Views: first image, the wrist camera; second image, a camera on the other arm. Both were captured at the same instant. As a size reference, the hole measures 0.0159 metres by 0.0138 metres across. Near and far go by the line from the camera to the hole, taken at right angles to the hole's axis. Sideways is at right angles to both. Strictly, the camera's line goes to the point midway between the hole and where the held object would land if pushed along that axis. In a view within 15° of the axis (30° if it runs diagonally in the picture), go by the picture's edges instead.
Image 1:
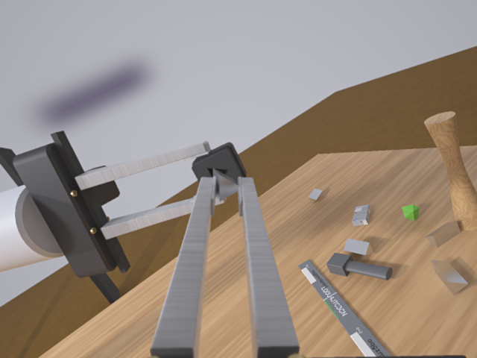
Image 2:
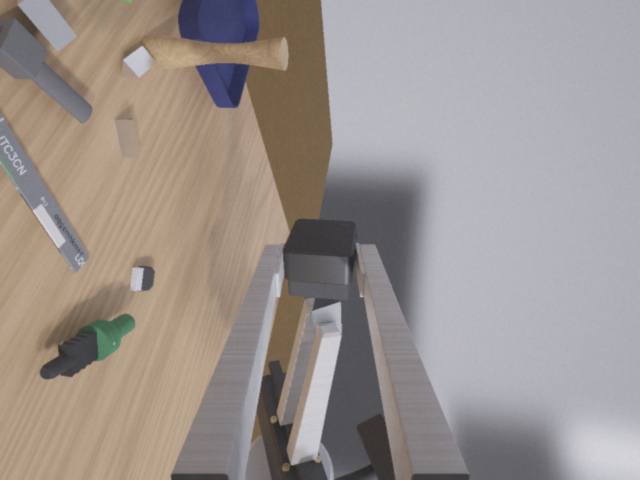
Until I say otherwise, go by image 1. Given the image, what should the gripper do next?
Swing the gripped piece's rear end 11 degrees left and 12 degrees to the far side, pivoting on its tip. Roll it 27 degrees counterclockwise, as seen from its rear end. Move the gripped piece 2.2 mm left and 2.4 mm to the far side. Then guide it straight in.
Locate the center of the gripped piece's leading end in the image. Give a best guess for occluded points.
(219, 179)
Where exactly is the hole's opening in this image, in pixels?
(217, 175)
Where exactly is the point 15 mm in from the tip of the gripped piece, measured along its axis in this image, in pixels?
(223, 183)
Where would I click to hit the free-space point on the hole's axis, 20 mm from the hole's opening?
(214, 183)
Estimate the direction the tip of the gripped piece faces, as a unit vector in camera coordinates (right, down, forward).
[-0.21, -0.17, 0.96]
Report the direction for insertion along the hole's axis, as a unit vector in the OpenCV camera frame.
[0.04, -0.30, 0.95]
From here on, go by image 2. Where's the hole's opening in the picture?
(322, 279)
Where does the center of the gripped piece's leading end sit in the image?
(323, 299)
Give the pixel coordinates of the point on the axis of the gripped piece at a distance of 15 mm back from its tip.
(324, 316)
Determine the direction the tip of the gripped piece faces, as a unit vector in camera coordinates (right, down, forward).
[-0.05, -0.71, -0.71]
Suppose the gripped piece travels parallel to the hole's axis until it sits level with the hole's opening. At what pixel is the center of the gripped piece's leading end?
(323, 275)
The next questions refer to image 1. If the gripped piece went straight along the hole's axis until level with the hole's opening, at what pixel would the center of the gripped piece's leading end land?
(221, 173)
